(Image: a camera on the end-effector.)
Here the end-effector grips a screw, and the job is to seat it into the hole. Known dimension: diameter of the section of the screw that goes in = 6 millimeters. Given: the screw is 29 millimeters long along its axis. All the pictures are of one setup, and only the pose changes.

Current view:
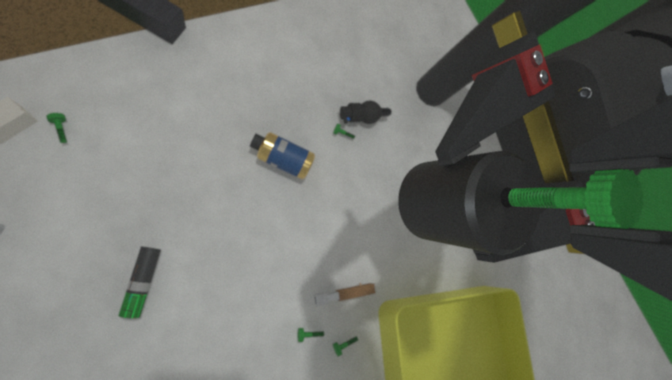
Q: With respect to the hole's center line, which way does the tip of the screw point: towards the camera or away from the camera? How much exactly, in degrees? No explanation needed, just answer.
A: 0°
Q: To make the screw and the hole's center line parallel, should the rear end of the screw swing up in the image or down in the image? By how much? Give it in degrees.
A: 0°
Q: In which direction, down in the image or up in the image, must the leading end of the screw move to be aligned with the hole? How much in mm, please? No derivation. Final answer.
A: Down, 0.1 mm
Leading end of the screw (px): (514, 197)
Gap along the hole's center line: 2.2 mm

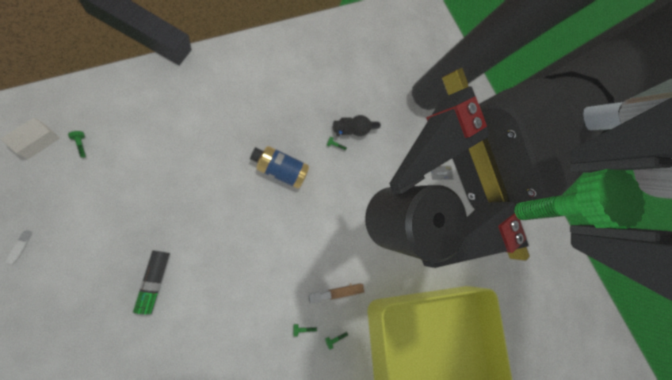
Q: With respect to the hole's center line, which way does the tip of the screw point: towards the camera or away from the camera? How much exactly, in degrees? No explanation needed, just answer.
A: Away, 9°
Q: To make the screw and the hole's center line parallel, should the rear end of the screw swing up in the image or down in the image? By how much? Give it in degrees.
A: Down, 9°
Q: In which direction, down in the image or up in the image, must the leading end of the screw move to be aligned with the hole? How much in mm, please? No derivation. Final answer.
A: Down, 5.6 mm
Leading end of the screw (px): (521, 211)
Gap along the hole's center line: 38.7 mm

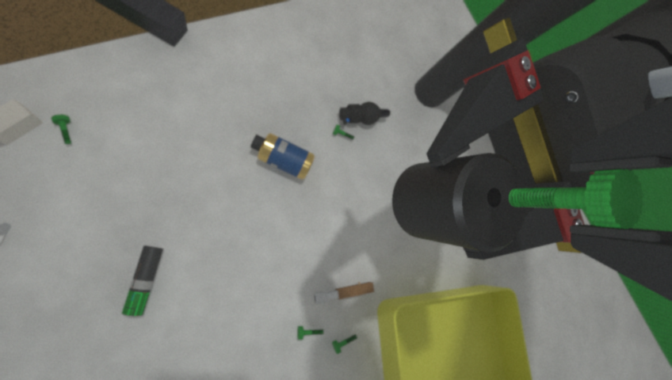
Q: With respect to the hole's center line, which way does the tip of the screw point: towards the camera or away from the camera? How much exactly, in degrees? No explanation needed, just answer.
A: 0°
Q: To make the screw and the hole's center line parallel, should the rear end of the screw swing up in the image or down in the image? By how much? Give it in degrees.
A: 0°
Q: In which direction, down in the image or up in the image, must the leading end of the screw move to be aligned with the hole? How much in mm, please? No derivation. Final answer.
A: 0.0 mm
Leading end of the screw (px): (514, 197)
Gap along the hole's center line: 7.5 mm

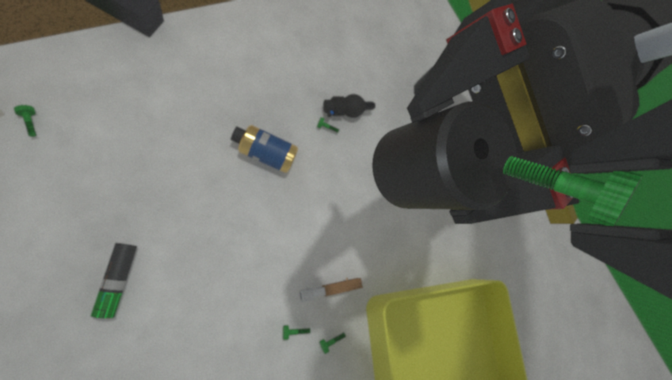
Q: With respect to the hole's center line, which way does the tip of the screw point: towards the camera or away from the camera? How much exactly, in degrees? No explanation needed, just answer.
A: Towards, 16°
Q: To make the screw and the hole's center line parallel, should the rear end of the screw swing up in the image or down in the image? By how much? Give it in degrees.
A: Up, 27°
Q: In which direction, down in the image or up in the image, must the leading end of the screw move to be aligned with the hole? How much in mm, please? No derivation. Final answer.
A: Up, 6.2 mm
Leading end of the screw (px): (507, 165)
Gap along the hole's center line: 4.3 mm

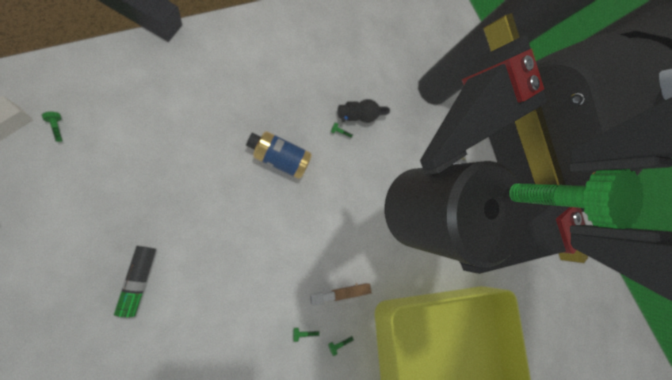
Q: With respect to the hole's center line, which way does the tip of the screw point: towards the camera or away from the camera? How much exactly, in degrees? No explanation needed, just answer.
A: Away, 1°
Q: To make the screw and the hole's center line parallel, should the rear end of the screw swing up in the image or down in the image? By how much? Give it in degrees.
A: Up, 3°
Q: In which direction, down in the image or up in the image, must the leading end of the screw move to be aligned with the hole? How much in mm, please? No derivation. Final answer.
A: Down, 5.6 mm
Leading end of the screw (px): (515, 192)
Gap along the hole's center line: 2.3 mm

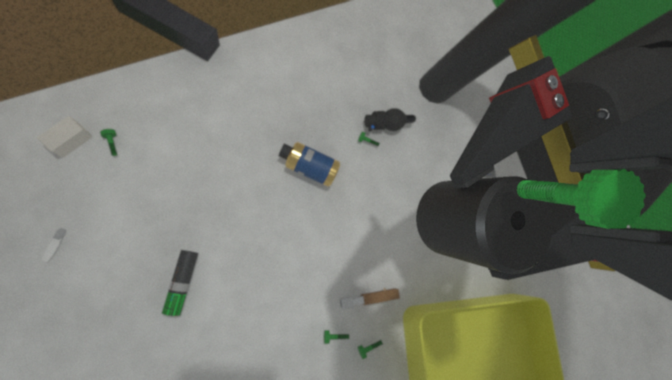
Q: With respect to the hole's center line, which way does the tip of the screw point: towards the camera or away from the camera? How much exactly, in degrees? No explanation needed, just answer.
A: Away, 7°
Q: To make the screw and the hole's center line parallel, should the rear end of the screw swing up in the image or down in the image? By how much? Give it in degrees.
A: Up, 7°
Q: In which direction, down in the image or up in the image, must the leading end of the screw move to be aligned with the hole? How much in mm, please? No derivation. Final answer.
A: Down, 10.7 mm
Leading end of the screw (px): (524, 189)
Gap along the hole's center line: 6.4 mm

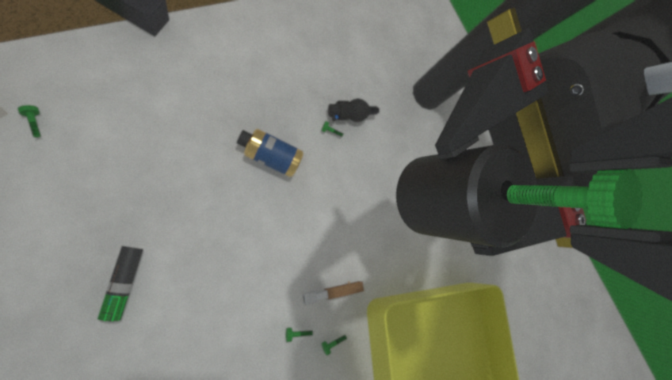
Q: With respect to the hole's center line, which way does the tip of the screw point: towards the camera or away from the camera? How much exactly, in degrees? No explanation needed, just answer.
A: 0°
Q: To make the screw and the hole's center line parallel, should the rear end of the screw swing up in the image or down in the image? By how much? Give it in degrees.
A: Up, 2°
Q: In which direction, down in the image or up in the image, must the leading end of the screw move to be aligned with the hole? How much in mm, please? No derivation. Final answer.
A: Up, 1.3 mm
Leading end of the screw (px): (512, 194)
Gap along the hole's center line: 2.5 mm

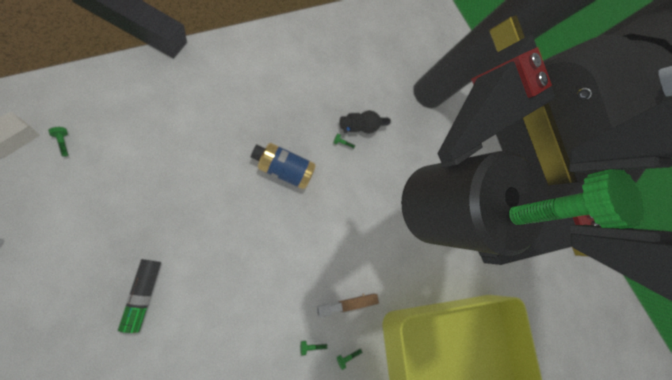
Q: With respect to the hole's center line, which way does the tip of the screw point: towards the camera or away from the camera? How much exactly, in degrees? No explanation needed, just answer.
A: 0°
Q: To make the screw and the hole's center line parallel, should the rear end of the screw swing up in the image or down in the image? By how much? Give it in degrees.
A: Down, 10°
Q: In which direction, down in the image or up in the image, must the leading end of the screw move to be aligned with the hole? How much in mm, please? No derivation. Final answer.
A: Up, 6.0 mm
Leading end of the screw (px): (515, 216)
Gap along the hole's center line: 1.0 mm
